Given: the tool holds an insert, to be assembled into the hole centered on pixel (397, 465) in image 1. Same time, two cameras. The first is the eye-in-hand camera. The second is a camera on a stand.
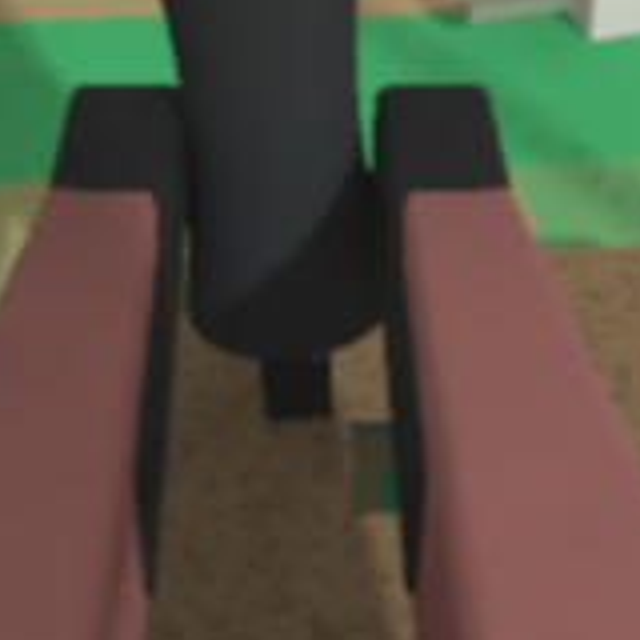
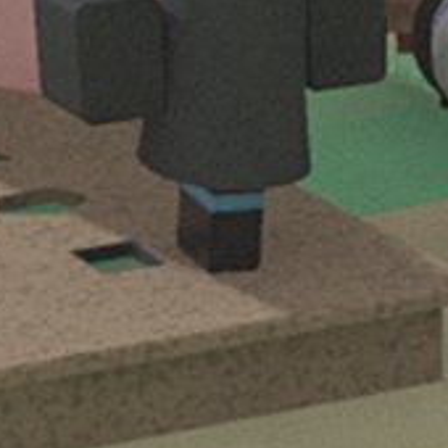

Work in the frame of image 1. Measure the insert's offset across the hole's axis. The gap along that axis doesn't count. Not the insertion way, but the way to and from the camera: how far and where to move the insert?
8 mm closer to the camera
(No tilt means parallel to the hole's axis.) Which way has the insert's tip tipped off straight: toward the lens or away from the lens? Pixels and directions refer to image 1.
Toward the lens, by 4°.
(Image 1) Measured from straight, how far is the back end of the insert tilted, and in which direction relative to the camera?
4°, away from the camera
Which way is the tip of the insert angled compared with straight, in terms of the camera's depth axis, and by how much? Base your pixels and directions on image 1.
Toward the camera, 4°
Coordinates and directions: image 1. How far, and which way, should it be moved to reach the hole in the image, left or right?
8 mm right
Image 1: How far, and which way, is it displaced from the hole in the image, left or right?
8 mm left
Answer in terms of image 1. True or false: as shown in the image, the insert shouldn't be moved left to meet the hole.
True
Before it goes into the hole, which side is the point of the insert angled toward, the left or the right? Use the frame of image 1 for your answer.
It's angled toward the right.
